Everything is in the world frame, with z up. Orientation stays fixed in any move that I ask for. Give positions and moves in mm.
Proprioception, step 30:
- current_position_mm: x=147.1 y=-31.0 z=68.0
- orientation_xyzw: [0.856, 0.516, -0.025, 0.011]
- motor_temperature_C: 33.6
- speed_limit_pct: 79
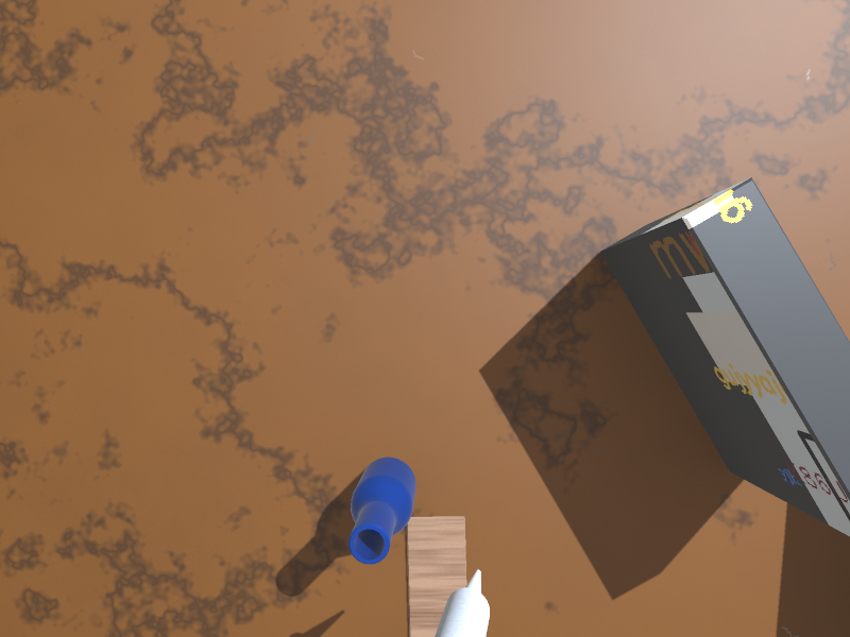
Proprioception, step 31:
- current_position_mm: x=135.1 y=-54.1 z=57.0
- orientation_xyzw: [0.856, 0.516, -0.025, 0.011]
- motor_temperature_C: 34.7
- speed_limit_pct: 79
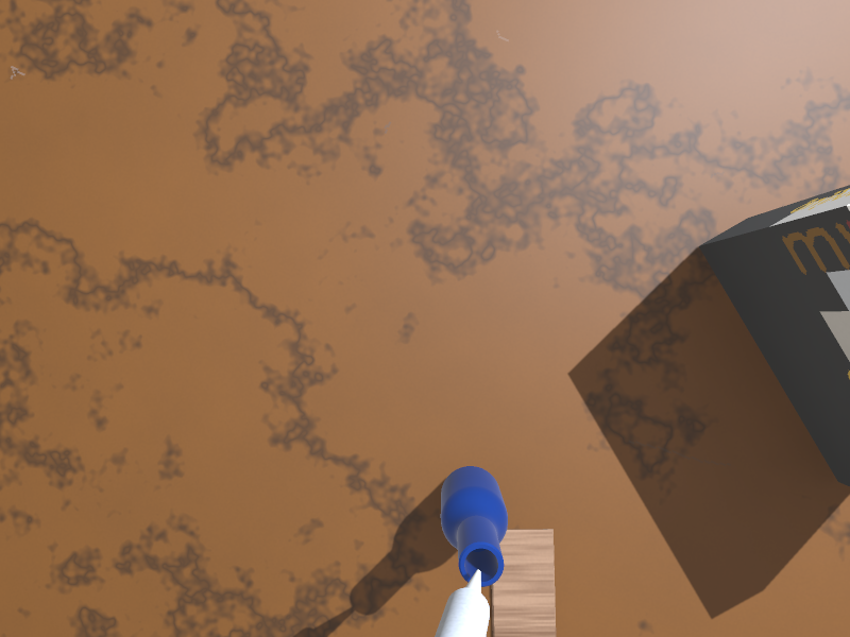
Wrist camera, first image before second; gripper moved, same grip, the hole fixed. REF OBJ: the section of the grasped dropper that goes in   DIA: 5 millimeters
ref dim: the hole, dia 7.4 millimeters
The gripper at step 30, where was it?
x=147.1 y=-31.0 z=68.0
